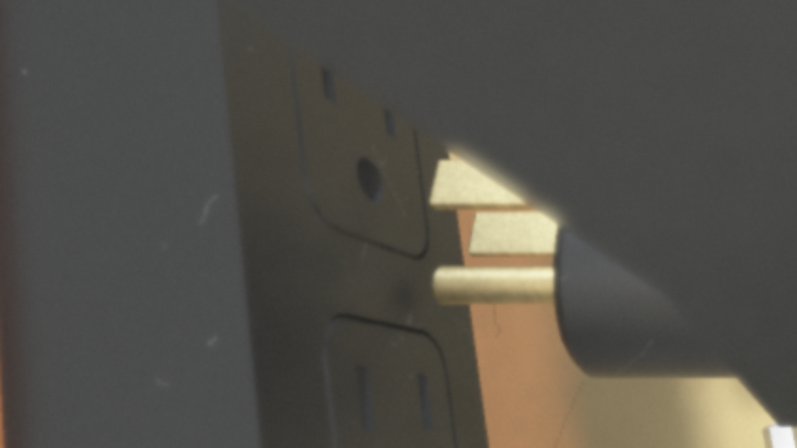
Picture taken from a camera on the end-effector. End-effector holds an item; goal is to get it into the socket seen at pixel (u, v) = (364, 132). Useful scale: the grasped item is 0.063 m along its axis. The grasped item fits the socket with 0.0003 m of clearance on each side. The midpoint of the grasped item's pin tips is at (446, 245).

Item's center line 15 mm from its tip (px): (562, 245)
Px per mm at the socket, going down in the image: 8.7
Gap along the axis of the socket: 3 mm
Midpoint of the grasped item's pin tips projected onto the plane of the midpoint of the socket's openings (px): (422, 250)
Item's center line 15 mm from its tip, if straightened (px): (559, 221)

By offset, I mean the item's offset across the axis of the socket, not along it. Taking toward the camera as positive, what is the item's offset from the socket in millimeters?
-6 mm

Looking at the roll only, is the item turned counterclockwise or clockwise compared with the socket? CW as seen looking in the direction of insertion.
Clockwise

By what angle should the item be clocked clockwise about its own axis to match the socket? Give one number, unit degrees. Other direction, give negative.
-17

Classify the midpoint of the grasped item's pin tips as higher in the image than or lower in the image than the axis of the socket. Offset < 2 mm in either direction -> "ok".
Lower

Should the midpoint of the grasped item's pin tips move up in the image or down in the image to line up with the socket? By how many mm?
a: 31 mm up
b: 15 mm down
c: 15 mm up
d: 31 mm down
c

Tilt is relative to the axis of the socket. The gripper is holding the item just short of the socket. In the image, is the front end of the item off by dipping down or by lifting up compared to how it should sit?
up

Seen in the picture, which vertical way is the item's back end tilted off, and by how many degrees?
Down, 11°
